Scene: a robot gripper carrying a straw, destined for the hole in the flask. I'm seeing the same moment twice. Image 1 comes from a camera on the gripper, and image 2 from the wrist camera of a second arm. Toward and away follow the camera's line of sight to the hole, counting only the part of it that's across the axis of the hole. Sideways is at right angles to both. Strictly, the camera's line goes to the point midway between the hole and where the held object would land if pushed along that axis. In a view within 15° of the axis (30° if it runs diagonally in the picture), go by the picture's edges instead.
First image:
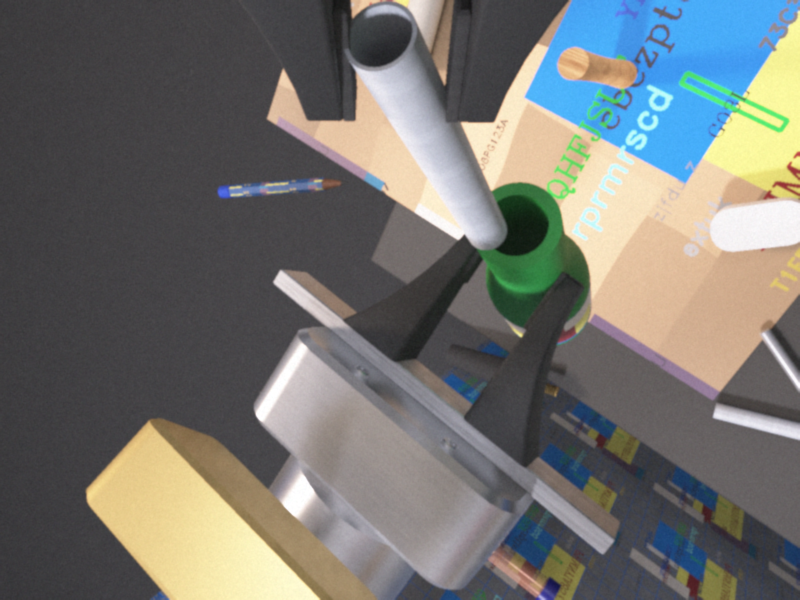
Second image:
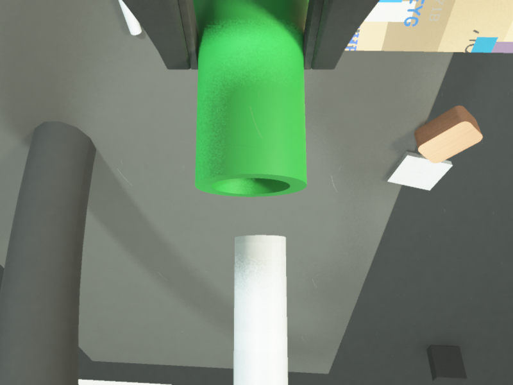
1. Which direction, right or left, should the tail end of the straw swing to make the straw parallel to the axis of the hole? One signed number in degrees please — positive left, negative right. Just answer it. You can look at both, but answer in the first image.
0.0
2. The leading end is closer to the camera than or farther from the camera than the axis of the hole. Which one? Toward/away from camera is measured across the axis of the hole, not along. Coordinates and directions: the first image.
Closer
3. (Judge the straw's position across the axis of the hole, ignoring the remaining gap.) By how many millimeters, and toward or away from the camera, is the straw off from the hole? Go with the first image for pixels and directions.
2.0 mm toward the camera.
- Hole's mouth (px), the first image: (516, 225)
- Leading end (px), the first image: (487, 231)
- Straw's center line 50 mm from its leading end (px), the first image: (441, 148)
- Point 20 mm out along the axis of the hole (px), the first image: (506, 199)
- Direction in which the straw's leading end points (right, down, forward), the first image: [0.29, 0.19, 0.94]
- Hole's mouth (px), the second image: (250, 186)
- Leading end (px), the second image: (260, 237)
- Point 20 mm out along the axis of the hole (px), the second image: (250, 283)
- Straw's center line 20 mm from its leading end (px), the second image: (260, 348)
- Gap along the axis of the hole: 11.4 mm
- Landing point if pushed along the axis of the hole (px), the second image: (259, 179)
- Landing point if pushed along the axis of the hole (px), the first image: (493, 243)
